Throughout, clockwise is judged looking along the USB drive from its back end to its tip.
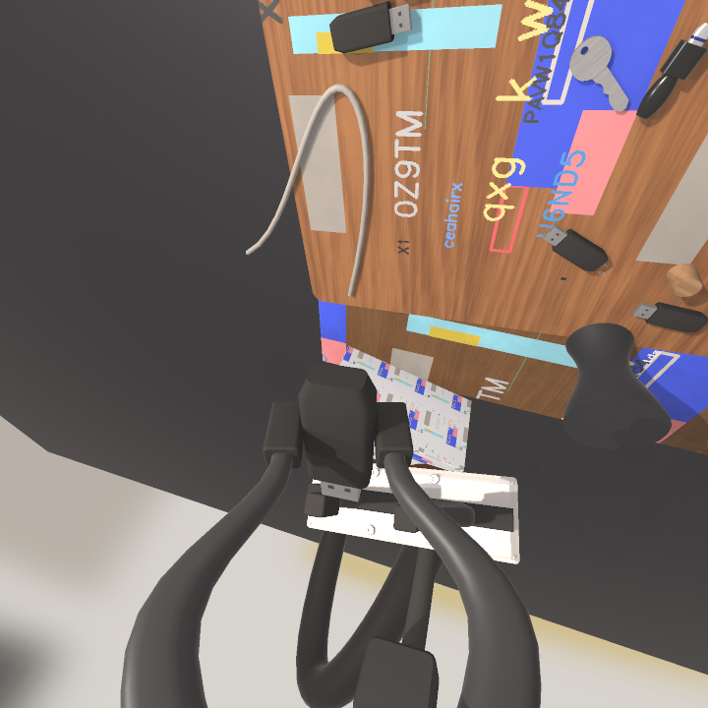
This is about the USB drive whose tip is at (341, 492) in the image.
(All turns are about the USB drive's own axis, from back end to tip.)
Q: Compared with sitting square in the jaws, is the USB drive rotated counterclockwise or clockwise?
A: clockwise
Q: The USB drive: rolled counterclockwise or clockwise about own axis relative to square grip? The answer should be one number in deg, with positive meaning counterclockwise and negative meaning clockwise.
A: -14
